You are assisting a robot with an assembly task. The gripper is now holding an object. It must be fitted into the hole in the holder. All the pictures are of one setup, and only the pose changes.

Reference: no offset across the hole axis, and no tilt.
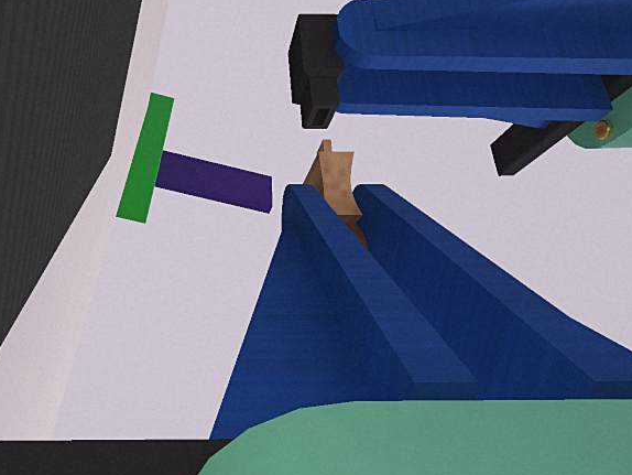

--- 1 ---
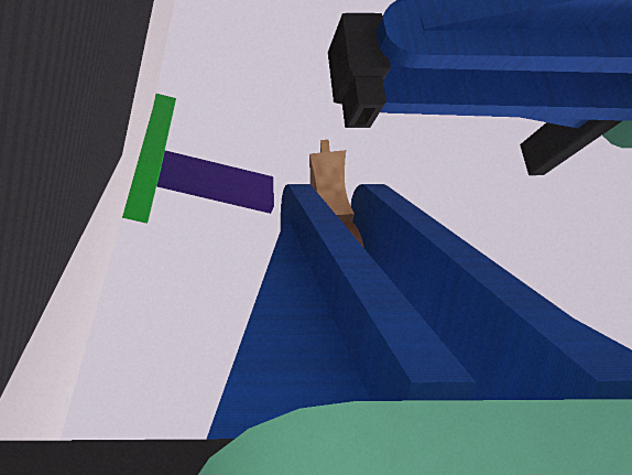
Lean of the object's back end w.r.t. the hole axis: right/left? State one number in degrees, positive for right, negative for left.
0
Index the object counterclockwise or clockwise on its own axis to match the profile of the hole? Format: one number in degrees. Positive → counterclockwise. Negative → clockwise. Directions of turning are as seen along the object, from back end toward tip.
-13
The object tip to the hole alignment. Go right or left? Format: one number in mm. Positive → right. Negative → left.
9

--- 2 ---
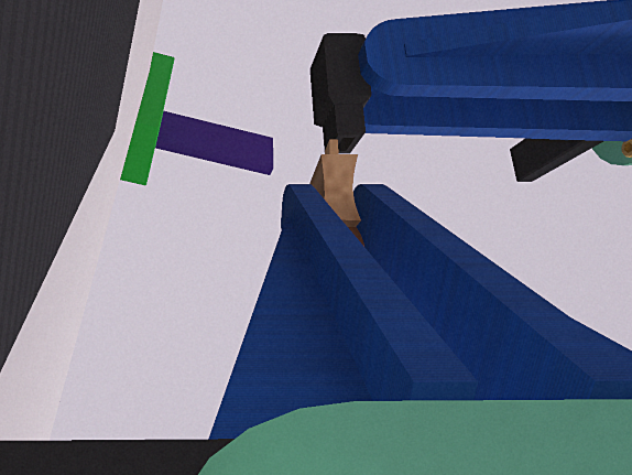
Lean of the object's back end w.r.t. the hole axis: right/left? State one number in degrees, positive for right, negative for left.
-3
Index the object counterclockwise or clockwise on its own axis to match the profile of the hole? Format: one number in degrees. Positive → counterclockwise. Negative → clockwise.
-5
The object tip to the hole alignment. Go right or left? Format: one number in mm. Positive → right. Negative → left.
3

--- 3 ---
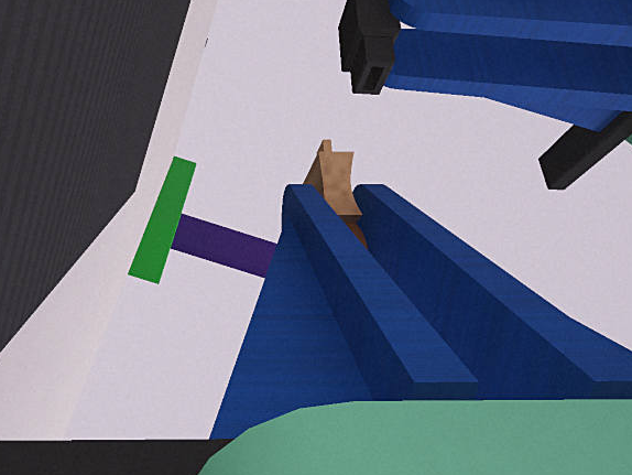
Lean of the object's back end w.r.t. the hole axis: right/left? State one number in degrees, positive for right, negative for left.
2
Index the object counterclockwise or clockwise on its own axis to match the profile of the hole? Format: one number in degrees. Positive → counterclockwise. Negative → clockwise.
0
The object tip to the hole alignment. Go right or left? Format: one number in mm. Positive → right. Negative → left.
11

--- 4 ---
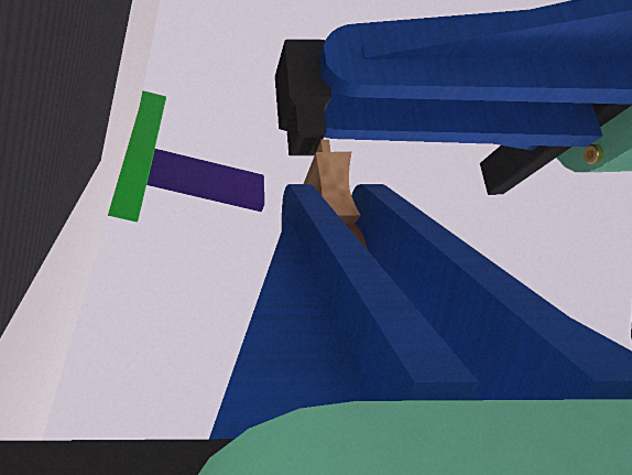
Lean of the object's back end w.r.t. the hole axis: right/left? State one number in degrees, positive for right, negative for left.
0
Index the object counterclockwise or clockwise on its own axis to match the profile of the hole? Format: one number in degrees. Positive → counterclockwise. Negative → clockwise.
-3
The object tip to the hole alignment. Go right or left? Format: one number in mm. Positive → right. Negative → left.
-3

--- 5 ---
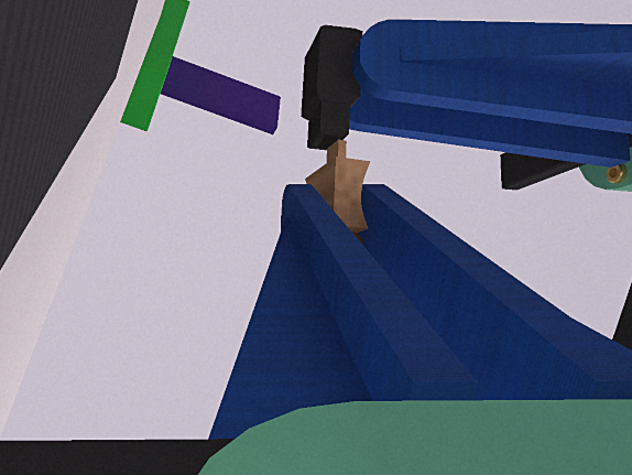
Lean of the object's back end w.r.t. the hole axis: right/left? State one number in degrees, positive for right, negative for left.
0
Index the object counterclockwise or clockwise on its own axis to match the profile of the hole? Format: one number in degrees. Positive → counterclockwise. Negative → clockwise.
6
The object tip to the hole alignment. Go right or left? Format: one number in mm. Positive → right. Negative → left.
-2
